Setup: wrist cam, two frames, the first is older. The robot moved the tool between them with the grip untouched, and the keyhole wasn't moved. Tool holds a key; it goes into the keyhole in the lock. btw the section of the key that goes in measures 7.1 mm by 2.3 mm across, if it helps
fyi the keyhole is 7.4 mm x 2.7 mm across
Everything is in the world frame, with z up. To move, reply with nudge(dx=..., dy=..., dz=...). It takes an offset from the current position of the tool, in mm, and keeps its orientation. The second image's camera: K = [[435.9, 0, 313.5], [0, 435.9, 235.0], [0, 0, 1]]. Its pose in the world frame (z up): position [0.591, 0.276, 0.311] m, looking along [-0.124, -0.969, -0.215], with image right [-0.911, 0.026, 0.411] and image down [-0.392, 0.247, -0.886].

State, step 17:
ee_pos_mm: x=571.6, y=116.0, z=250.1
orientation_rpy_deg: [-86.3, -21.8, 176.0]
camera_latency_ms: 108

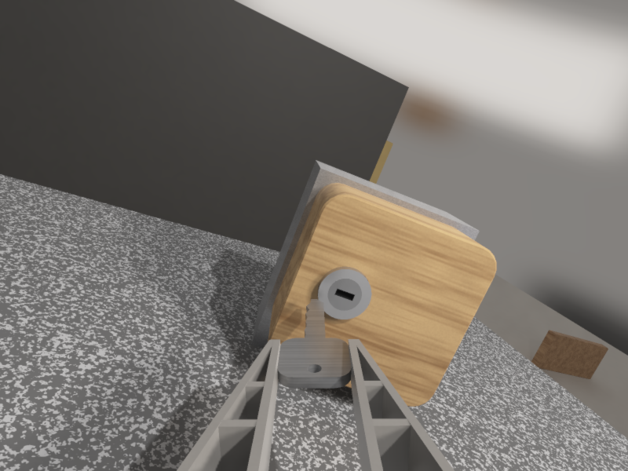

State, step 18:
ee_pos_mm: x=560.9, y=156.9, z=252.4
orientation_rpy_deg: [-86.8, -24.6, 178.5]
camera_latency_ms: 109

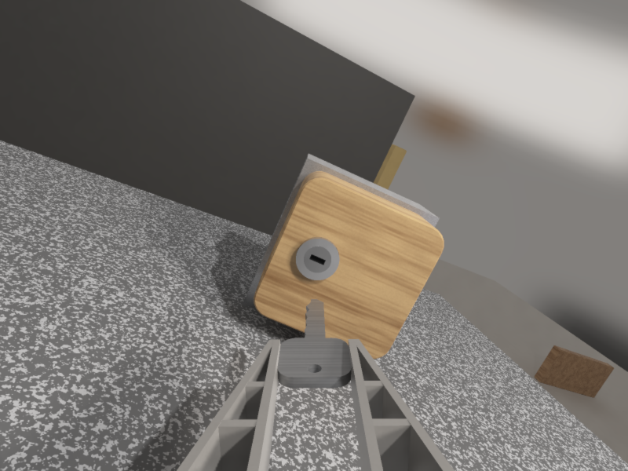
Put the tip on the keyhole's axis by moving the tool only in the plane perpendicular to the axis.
nudge(dx=-0.1, dy=0.0, dz=3.8)
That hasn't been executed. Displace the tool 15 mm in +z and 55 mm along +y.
nudge(dx=0.0, dy=55.0, dz=15.0)
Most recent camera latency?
109 ms
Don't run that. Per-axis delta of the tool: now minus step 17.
x=-10.7, y=40.9, z=2.3
